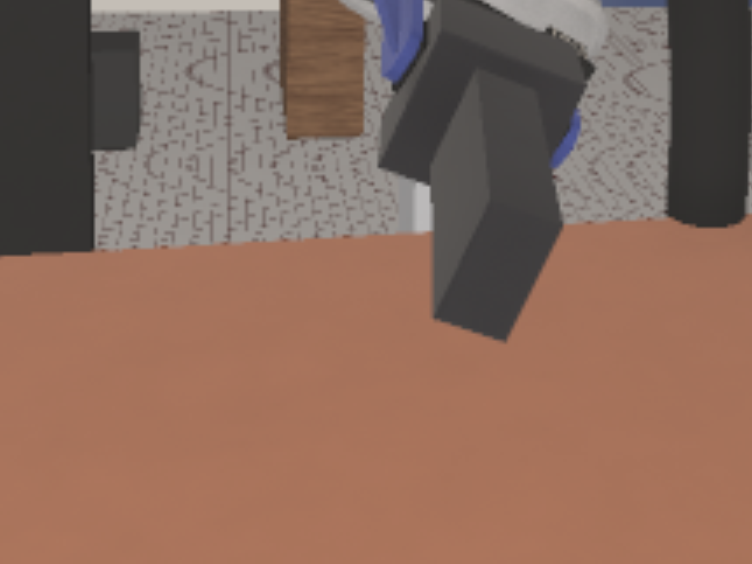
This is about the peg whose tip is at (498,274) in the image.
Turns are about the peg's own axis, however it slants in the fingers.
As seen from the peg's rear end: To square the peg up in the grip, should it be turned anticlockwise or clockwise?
Anticlockwise
